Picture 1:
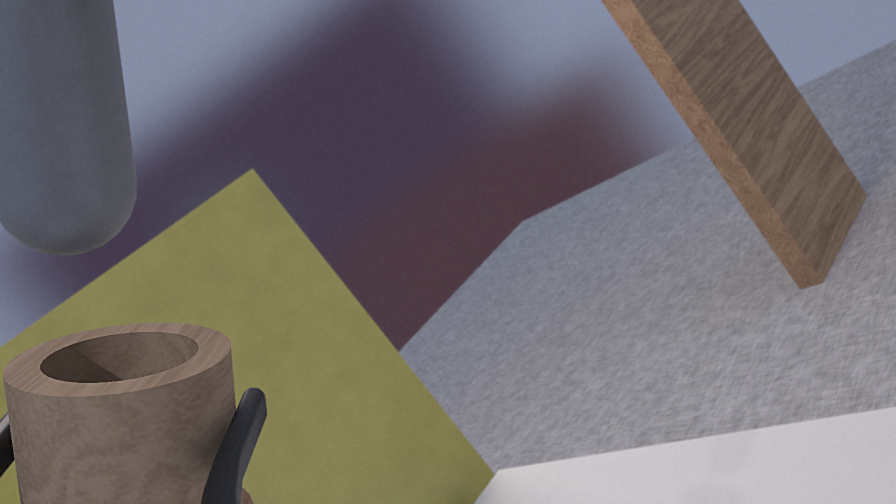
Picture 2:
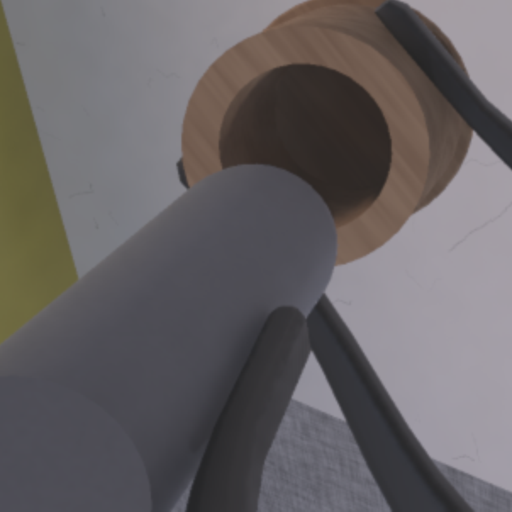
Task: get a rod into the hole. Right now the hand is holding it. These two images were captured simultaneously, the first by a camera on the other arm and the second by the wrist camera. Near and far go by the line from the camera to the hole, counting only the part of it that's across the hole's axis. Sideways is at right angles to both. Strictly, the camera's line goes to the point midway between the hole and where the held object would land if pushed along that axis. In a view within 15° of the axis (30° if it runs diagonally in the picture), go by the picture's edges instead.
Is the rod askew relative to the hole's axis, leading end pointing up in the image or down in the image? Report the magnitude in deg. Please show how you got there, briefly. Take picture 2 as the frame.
Leading end at [273, 224]
50 mm back along its center line: [102, 409]
If it were straight, that would be at [93, 384]
The difference has a component of 25.4 px down in the image
At about 12.38 px/mm, that's 25.4 / 12.38 = 2.1 mm
Its rear end leans asin(2.1 / 50) = 2° that way, so its leading end points up in the image
Answer: Up, 2°
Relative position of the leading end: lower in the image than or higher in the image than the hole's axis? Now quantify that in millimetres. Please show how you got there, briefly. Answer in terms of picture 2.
Leading end at [273, 224], hole at [305, 149]
Gap along the axis ≈ 15.9 mm
Pushed straight in, it lands at [309, 191]
Its miss has a component of 43.0 px down in the image
Scale that way ≈ 8.14 px/mm
Offset = 43.0 / 8.14 = 5.3 mm
Answer: Lower, 5.3 mm
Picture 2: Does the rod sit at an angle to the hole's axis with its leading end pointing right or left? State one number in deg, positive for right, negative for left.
-1
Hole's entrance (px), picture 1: [121, 355]
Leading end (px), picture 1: [74, 251]
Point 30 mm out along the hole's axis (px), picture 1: [98, 139]
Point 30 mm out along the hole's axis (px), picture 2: [229, 208]
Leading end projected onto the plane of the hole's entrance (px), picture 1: [87, 366]
